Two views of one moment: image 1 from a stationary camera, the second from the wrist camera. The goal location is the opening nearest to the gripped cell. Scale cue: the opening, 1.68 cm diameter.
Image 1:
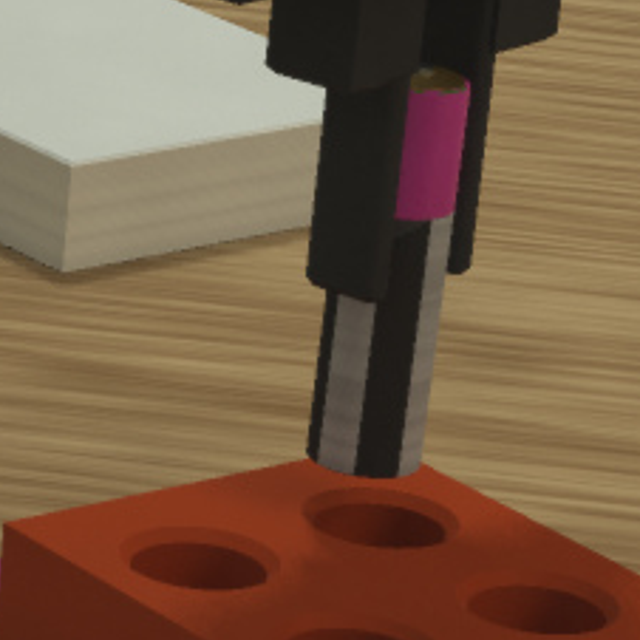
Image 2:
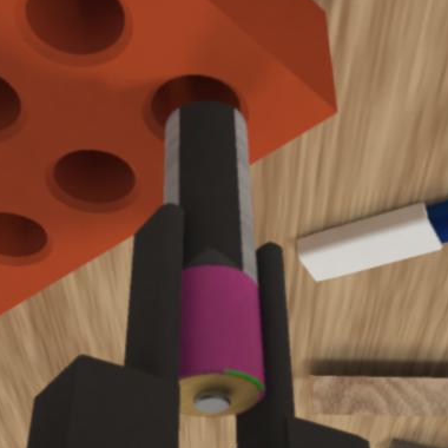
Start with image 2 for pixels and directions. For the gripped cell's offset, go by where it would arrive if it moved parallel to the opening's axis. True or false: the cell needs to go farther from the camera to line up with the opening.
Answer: True
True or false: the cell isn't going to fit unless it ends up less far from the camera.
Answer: False
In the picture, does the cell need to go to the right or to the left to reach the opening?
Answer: It needs to go to the left.
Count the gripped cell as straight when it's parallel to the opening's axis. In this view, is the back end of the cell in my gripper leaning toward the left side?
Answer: No
